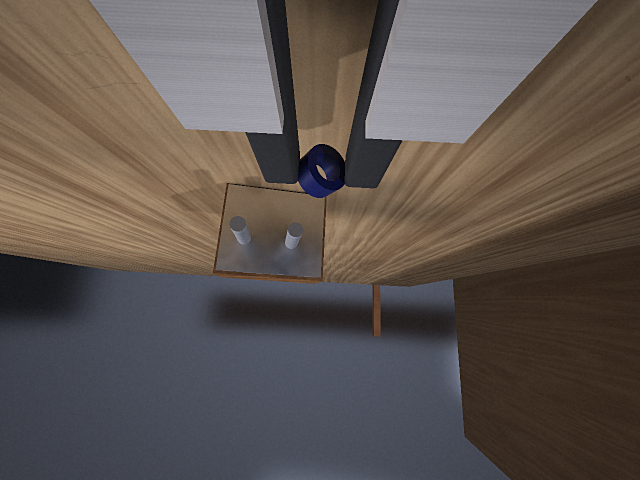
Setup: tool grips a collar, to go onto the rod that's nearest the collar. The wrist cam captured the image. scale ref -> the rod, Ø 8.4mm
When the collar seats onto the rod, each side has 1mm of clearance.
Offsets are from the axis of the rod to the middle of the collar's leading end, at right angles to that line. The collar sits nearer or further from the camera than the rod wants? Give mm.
Further, 10.2 mm.
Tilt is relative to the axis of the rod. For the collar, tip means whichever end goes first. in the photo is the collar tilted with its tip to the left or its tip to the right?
left
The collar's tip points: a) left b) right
a
